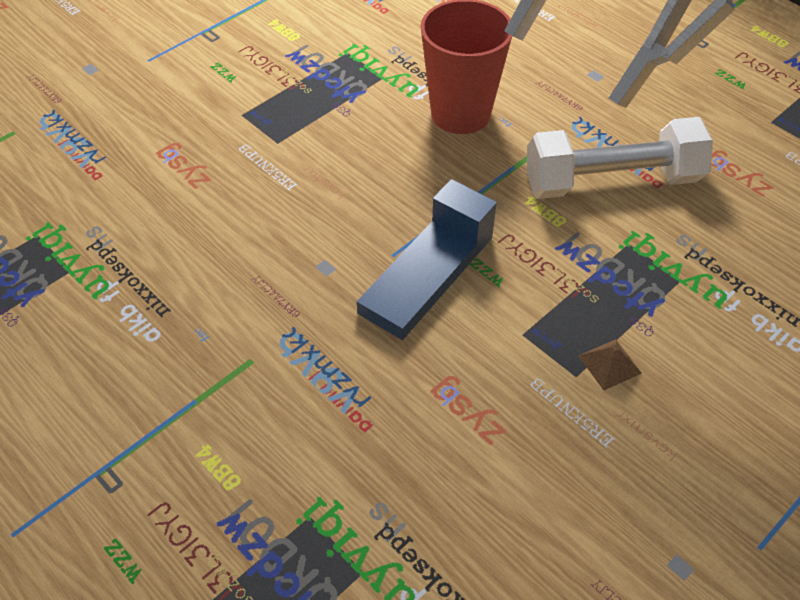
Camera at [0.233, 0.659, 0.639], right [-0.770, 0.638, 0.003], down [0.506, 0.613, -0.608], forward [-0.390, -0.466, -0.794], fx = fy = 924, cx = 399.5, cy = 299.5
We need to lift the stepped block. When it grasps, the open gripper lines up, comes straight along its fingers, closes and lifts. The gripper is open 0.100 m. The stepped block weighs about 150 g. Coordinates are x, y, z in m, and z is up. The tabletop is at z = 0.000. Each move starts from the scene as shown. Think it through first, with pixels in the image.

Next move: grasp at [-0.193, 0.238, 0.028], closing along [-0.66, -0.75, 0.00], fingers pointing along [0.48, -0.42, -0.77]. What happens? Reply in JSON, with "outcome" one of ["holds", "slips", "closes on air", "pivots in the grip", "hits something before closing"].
Open fingertips: [464, 229] and [462, 151]
Their height above the table: 0.028 m
Way in: a finger hits the stepped block at [484, 215].
Answer: {"outcome": "hits something before closing"}

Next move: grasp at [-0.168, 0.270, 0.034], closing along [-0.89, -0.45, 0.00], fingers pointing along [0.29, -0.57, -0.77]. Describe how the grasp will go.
Open fingertips: [445, 257] and [486, 180]
Their height above the table: 0.034 m
Way in: clear.
The fingers overlap it by 0.024 m from their tips.
Width at the pads: 0.033 m
Once gripped, the pads press on it head-on.
Weight: about 150 g
Center of mass: [436, 253]
The pads can hold that.
Answer: It's held firmly, and lifts cleanly.
